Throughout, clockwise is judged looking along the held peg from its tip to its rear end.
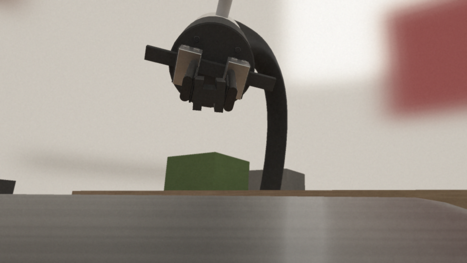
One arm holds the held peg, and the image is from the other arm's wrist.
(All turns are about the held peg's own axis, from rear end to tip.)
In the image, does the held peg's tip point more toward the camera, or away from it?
toward
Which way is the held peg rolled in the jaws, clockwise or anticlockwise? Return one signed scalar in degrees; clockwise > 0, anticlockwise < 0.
-8
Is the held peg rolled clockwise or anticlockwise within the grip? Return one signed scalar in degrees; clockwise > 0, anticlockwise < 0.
-8
